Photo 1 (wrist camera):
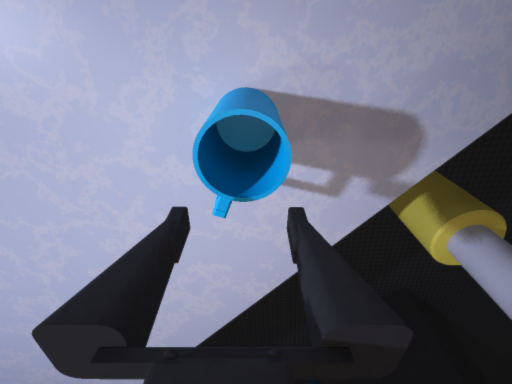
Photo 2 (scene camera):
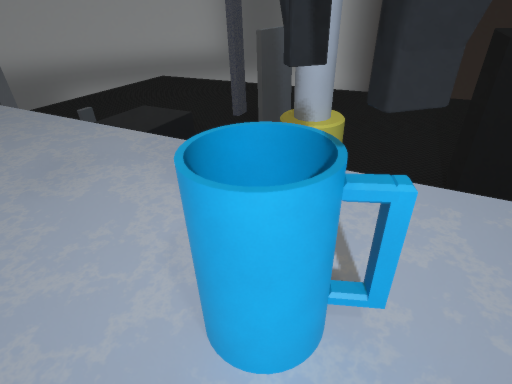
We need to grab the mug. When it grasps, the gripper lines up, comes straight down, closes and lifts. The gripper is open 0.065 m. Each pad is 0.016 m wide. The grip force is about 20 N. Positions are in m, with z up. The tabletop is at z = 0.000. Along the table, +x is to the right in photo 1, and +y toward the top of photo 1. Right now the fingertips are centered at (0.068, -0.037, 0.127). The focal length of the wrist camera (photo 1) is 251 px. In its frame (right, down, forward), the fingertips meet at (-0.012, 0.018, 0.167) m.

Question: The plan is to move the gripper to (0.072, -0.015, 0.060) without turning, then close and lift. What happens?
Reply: A finger hits the mug on the way in.

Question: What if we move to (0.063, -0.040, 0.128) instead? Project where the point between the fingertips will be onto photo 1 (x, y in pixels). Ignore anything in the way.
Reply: (230, 223)

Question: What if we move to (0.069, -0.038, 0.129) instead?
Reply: (240, 220)

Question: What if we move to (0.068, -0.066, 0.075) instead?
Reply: (242, 210)

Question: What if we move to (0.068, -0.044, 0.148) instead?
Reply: (236, 248)
